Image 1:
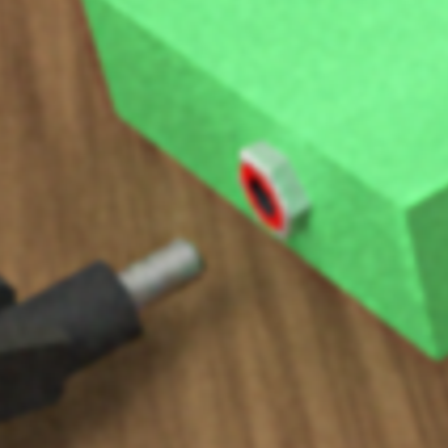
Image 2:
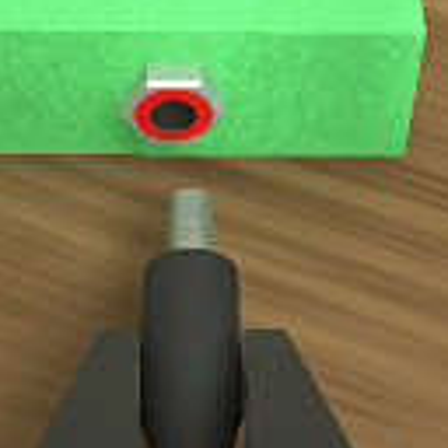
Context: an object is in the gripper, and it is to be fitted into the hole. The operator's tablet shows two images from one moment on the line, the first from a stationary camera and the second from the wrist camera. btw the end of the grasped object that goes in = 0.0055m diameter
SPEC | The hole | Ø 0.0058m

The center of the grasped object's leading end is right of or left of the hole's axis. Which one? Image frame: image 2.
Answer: right
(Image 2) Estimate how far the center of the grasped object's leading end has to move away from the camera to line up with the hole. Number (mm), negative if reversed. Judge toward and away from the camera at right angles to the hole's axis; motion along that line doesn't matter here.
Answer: -2
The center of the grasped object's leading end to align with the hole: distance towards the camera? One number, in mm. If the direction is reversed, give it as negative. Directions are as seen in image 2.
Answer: 2
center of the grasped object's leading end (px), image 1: (196, 256)
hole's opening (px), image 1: (261, 197)
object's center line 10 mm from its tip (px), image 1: (125, 294)
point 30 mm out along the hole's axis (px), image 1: (51, 311)
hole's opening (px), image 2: (173, 115)
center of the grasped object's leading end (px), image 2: (190, 198)
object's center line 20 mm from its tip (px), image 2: (190, 346)
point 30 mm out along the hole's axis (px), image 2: (172, 327)
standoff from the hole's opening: 11 mm
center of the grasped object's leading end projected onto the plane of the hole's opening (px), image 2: (190, 124)
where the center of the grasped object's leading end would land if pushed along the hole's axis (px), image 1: (273, 213)
